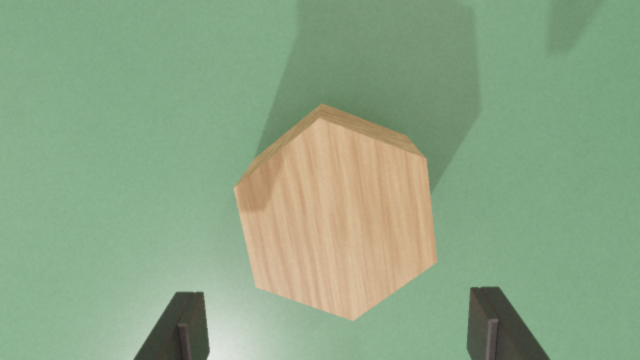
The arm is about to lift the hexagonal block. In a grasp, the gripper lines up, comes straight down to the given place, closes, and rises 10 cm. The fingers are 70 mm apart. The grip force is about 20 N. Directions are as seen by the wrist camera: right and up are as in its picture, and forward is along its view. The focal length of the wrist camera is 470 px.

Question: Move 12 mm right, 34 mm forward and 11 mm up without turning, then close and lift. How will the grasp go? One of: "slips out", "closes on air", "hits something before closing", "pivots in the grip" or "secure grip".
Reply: hits something before closing

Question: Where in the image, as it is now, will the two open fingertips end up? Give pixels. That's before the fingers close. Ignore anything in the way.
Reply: (266, 261) and (471, 257)

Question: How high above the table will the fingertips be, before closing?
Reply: 31 mm

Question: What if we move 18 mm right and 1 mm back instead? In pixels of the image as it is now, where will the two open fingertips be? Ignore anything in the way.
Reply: (272, 322) and (536, 318)
